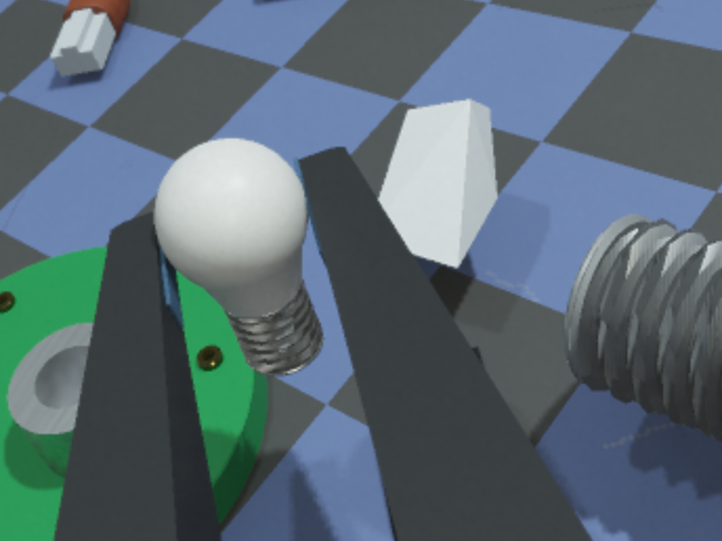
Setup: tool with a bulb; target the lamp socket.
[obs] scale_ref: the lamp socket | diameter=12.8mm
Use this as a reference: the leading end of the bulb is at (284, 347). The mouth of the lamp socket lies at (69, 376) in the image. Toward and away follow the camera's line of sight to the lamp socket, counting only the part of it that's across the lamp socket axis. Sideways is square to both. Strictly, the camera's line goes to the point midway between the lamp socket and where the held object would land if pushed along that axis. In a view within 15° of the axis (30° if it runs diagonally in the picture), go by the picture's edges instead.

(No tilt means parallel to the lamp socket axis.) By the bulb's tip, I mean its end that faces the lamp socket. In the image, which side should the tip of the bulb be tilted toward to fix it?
Right
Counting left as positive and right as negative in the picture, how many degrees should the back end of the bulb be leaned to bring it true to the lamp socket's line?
3°
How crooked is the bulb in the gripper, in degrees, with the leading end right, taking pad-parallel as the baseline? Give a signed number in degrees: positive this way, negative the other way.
-2
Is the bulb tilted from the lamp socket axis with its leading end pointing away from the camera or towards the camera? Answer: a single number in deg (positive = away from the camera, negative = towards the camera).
-3
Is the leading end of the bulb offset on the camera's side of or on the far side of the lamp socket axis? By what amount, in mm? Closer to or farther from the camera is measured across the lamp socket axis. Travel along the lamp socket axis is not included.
camera's side, 33 mm
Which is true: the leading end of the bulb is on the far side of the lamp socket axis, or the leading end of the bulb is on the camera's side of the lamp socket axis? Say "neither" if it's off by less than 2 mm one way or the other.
camera's side
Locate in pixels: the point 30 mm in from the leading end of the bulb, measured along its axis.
(219, 186)
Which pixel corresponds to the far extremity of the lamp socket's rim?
(58, 352)
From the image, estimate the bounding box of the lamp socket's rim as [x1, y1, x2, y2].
[34, 345, 104, 408]
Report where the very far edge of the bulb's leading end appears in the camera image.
(268, 324)
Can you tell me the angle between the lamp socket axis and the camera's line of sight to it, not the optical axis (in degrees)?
47°
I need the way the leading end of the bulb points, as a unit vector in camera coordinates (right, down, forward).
[0.34, 0.81, 0.48]
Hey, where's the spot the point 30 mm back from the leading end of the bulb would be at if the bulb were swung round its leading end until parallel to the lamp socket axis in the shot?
(212, 200)
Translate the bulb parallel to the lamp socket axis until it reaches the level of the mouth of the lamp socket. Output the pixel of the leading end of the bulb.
(315, 408)
